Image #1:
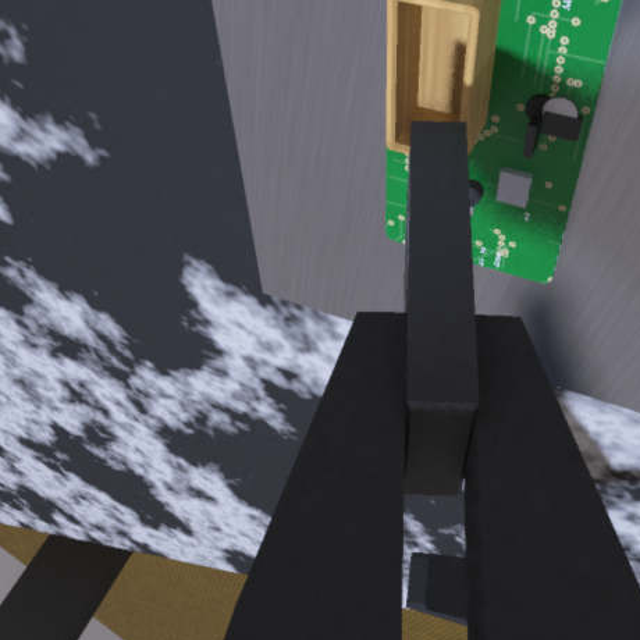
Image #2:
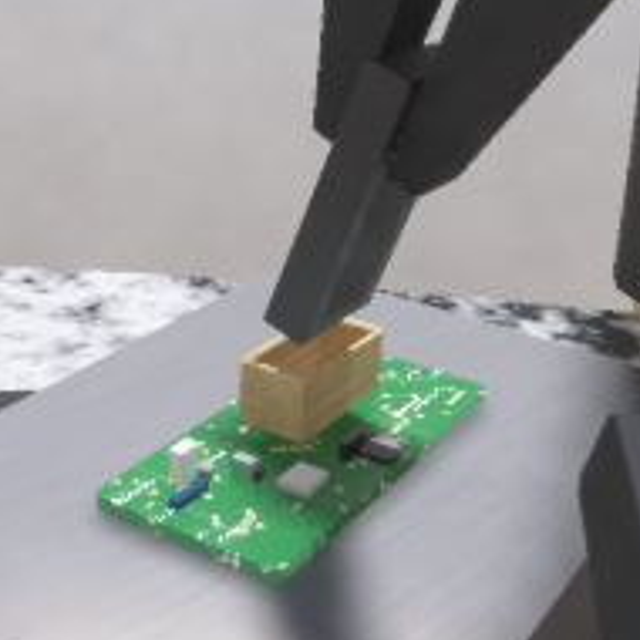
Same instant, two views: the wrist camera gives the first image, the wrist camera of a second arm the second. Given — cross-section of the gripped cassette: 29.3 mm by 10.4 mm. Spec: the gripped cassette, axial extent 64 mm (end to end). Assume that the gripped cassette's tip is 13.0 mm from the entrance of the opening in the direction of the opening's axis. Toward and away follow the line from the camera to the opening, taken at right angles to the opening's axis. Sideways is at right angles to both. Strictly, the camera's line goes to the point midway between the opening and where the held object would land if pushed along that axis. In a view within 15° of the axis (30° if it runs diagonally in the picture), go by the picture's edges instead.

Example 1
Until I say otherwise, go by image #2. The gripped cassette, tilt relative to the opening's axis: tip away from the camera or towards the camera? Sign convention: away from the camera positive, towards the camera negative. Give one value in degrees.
12
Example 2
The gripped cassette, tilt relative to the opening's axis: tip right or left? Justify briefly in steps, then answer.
Tip at [316, 313]
50 mm back along its center line: [399, 120]
If it were straight, that would be at [326, 91]
The difference has a component of 72.1 px right
At about 4.94 px/mm, that's 72.1 / 4.94 = 14.6 mm
Its back end leans asin(14.6 / 50) = 17° that way, so its tip points left
Answer: Left
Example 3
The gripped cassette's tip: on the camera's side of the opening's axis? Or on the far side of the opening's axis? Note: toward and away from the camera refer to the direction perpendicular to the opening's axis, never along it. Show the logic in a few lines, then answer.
Image #2: tip at [316, 313], opening at [314, 342]
Image #1: tip at [433, 178], opening at [427, 86]
Let g be the gap along the axis, d the offset away from image #2's camera, and s the offset to the right in image #2
s ≈ 0.2 mm
In image #2 it looks 6.5 mm out along the axis: 0.91 g + 0.41 d = 6.5
In image #1 it looks 10.8 mm across the axis (right is positive): -0.81 d + 0.58 s = 10.8
Solving: g = 13.1 mm, d = -13.2 mm
Answer: Camera's side
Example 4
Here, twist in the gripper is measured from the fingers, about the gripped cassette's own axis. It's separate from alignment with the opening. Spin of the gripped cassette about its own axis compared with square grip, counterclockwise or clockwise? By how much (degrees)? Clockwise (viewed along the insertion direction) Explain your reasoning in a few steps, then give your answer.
Across its tip, its midline runs from [301, 302] to [332, 324]
Square in the fingers, that would run from [301, 302] to [332, 324]
So it's rolled about 0°
Answer: 0 deg
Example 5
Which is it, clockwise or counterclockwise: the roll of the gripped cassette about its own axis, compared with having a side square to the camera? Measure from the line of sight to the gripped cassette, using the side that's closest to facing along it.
Clockwise
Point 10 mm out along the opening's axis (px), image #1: [409, 115]
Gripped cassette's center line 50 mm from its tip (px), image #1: [435, 382]
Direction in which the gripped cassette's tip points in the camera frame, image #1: [0.05, -0.81, 0.58]
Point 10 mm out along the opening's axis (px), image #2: [316, 303]
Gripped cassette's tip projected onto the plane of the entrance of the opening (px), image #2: [313, 366]
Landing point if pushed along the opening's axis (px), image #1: [454, 139]
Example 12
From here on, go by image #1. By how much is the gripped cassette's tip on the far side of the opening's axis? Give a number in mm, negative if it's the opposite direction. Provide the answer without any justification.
8.0
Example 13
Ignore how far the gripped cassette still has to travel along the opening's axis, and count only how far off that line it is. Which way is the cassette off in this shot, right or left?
It's off to the right.
